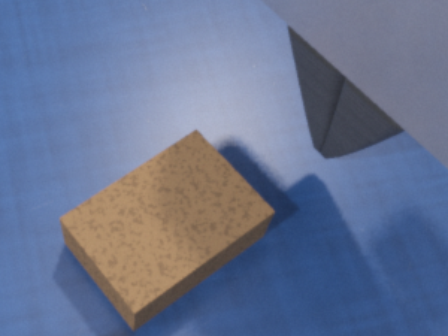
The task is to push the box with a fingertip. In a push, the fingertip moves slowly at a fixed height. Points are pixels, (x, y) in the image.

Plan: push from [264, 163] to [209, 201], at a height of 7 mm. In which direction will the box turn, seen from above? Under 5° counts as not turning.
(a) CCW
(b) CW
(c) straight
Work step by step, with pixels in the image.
In the image, it goes mostly left.
The center of mass is at [165, 227]. Projected to the push's height, it's at [165, 233].
The push's line passes through the center of mass.
Pushing left, through the center of mass, slides it with almost no turn.
Answer: c
